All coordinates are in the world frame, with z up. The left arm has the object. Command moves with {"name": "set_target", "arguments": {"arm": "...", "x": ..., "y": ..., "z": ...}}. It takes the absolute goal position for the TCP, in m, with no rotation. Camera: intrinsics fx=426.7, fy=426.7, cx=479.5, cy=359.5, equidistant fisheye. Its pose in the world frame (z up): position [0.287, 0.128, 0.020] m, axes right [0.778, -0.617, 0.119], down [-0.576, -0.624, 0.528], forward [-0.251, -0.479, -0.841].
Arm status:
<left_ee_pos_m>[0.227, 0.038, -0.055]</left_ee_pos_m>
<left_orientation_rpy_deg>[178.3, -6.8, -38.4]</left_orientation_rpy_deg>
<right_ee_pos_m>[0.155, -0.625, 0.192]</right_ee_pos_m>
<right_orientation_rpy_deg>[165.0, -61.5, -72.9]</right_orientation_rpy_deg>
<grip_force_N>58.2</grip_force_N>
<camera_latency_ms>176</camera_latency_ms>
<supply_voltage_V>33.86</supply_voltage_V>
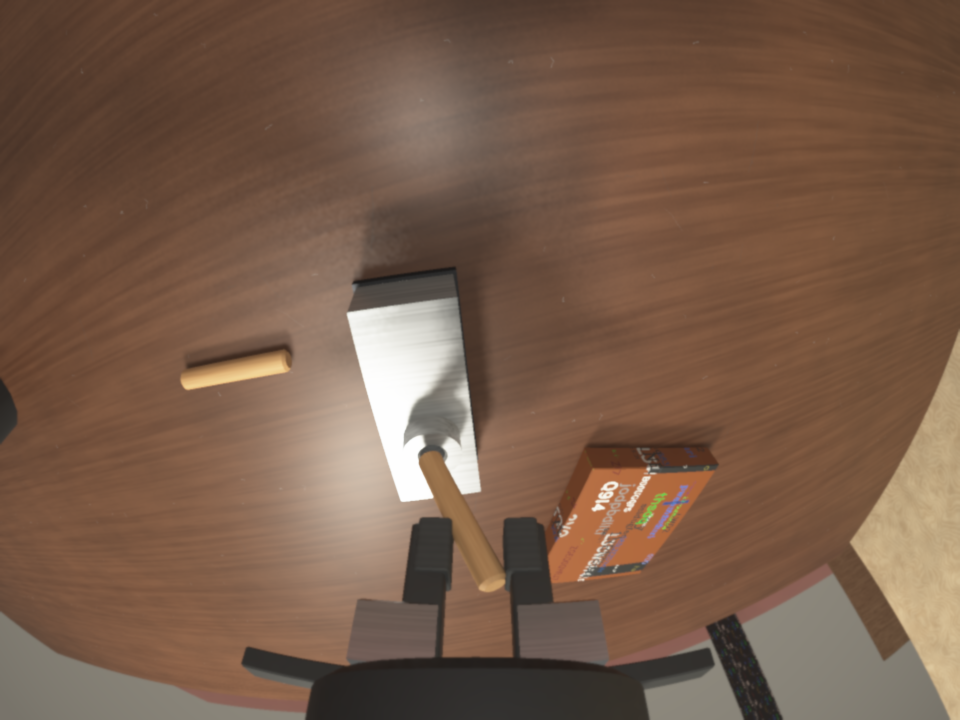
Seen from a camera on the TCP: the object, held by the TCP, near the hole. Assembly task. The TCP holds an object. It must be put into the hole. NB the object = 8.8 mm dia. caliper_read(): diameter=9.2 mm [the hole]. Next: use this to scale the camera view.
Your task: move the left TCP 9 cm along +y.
{"name": "set_target", "arguments": {"arm": "left", "x": 0.227, "y": 0.128, "z": -0.055}}
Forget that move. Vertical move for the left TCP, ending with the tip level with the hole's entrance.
{"name": "set_target", "arguments": {"arm": "left", "x": 0.227, "y": 0.038, "z": -0.058}}
